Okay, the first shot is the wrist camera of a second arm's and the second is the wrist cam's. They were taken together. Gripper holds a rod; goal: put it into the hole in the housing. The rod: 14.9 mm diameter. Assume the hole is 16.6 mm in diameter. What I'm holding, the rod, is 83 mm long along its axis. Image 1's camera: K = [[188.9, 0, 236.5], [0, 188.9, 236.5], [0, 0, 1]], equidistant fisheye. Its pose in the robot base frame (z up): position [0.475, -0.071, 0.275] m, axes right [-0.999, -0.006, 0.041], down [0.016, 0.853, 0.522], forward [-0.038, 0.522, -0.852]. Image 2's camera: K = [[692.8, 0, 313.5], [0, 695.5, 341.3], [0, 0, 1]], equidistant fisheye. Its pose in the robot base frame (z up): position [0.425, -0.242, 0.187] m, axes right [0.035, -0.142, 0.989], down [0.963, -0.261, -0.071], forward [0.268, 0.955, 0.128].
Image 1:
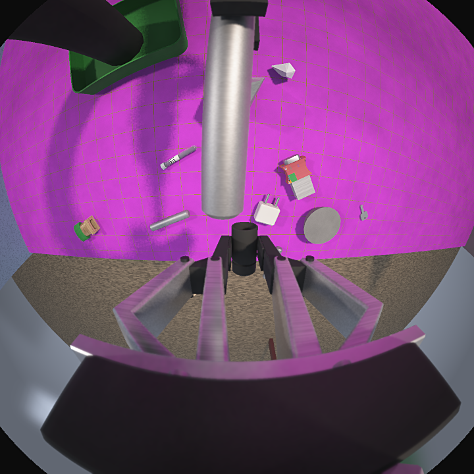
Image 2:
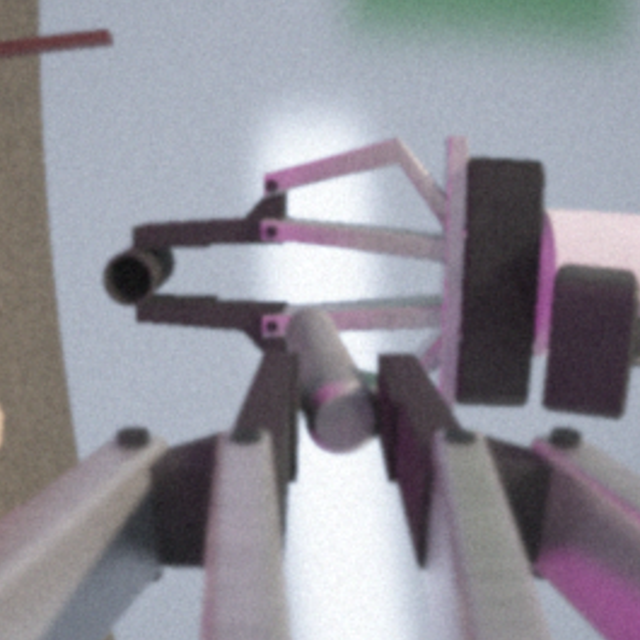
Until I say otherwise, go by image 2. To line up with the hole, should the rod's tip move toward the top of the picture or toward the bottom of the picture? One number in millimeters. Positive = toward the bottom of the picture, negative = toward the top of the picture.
-11.2
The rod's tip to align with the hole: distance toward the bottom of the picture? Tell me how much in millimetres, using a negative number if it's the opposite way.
-11.2
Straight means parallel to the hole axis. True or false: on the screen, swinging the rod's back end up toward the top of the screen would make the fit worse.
True
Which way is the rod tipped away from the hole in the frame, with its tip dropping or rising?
dropping
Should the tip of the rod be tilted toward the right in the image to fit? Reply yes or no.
yes
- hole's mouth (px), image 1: (244, 225)
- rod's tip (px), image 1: (222, 213)
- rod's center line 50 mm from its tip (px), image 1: (228, 71)
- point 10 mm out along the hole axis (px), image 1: (244, 212)
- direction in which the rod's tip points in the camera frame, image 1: [-0.05, 0.88, 0.47]
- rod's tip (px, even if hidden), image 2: (309, 331)
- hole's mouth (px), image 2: (128, 279)
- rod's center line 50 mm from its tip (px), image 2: (326, 375)
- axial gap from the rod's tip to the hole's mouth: 27.1 mm
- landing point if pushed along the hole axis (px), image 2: (309, 310)
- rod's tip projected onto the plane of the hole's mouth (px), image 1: (224, 276)
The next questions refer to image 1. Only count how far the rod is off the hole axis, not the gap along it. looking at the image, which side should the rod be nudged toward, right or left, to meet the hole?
right
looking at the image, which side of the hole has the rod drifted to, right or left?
left
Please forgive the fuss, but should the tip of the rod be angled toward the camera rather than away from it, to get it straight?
Yes
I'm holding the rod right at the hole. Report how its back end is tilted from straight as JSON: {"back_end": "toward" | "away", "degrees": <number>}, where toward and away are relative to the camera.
{"back_end": "toward", "degrees": 5}
